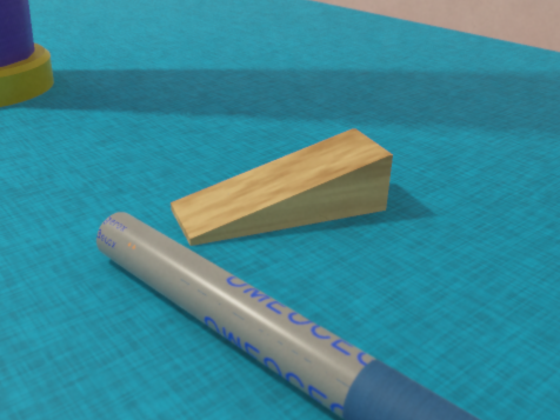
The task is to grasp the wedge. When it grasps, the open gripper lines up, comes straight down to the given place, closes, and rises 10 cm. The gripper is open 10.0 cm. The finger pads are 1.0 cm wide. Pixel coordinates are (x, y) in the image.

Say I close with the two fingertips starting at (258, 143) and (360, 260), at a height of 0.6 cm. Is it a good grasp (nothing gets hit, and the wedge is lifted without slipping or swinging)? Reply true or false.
true
